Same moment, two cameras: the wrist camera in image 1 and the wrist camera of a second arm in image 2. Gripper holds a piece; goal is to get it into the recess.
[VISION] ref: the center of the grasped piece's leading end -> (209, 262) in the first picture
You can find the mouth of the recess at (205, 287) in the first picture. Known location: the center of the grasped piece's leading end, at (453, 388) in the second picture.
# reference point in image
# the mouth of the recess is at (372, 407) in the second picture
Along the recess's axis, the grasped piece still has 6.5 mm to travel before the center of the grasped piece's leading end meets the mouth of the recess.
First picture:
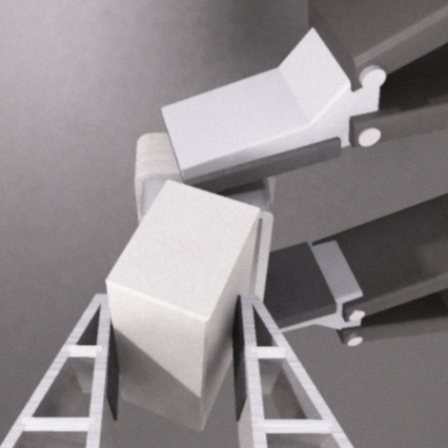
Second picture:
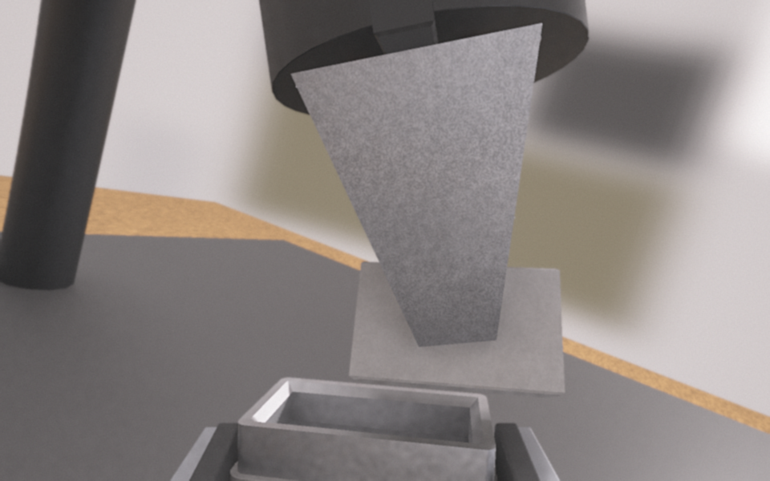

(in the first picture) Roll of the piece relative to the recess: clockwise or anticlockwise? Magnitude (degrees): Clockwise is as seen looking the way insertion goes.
Clockwise, 1°

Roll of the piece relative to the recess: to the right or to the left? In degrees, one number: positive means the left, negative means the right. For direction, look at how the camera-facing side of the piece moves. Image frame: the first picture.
-1

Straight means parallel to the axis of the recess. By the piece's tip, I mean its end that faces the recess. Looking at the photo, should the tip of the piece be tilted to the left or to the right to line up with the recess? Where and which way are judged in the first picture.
To the left.
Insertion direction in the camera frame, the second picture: [-0.03, 1.00, 0.06]
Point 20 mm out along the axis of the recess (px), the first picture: (208, 362)
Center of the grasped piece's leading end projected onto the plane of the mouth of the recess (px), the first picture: (208, 238)
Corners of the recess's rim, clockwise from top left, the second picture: (292, 383), (470, 399), (473, 438), (261, 417)

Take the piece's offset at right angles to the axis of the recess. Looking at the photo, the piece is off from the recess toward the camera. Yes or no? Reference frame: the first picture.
Yes

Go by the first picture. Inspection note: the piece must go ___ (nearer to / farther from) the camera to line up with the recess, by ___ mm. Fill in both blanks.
Farther from, 18.3 mm
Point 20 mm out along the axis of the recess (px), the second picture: (374, 323)
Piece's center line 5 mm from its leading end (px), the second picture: (453, 365)
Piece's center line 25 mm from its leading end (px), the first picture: (161, 360)
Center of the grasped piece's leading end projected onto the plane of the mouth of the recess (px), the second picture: (451, 416)

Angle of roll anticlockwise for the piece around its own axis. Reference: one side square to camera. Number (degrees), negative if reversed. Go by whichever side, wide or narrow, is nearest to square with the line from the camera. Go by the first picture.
13

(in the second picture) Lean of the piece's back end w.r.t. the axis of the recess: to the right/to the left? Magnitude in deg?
Right, 2°

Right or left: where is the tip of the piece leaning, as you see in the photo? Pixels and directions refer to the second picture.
left
